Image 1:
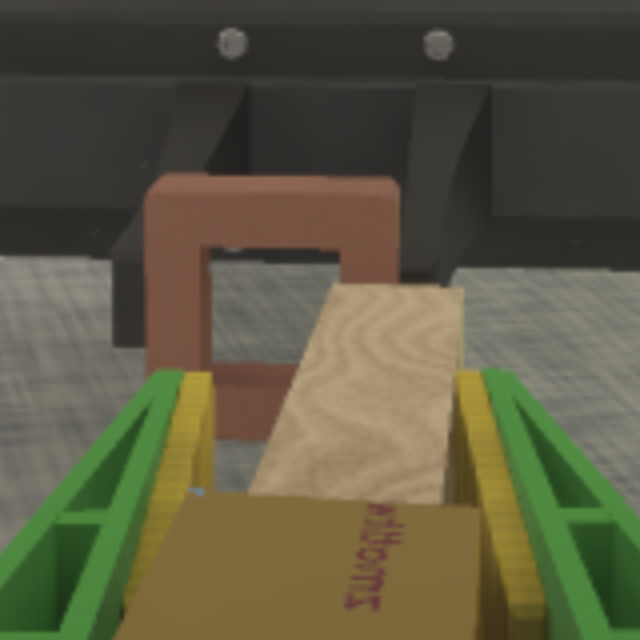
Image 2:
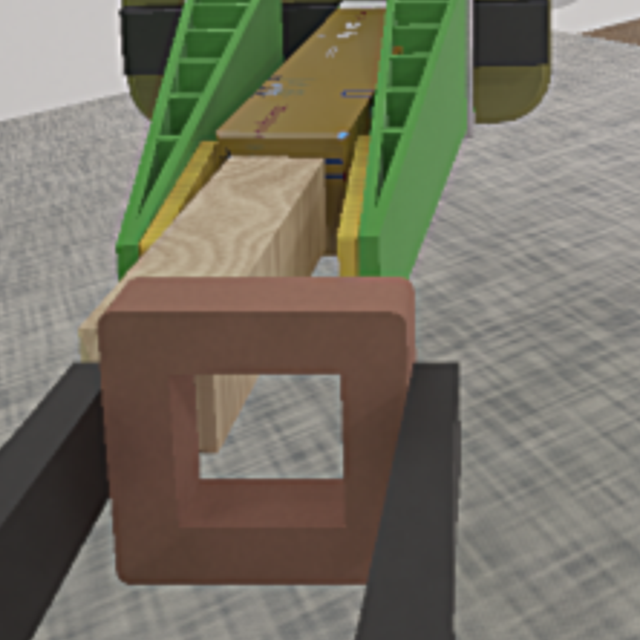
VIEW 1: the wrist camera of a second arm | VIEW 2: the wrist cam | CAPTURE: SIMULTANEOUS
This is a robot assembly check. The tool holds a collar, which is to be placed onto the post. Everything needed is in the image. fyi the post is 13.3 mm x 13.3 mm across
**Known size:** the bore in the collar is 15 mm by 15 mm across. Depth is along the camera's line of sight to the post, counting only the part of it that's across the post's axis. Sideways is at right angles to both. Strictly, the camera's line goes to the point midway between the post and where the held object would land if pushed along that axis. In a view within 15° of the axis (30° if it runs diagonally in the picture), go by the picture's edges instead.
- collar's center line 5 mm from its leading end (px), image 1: (276, 302)
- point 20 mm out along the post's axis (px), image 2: (39, 549)

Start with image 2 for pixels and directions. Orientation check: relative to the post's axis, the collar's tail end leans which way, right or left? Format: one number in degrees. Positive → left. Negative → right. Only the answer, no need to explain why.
-2

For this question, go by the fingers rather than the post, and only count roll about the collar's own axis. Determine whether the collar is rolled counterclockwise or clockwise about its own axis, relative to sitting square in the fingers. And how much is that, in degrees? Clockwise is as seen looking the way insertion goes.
0°
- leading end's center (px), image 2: (275, 407)

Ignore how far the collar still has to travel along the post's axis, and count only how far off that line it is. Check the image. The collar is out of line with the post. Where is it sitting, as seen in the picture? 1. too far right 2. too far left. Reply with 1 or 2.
1

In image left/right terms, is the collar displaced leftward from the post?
No
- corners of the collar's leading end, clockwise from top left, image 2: (124, 275), (414, 275), (420, 533), (143, 533)
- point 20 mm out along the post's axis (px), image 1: (414, 279)
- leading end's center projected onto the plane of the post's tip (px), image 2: (281, 395)

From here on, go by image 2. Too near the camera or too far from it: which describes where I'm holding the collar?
Too near the camera.

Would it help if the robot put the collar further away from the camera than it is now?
Yes
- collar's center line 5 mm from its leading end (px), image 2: (262, 439)

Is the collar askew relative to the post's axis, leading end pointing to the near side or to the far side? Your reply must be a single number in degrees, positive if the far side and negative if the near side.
1
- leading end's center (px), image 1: (270, 318)

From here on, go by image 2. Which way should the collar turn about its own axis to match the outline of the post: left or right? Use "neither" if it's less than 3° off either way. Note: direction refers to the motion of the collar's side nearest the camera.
neither
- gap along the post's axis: 2.0 mm
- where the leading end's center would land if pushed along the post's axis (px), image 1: (266, 324)
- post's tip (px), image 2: (140, 403)
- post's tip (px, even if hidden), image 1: (400, 342)

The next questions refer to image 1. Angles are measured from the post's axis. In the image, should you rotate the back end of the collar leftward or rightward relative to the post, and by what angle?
Rightward, 2°

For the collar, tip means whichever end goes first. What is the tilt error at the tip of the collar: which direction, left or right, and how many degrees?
Right, 2°
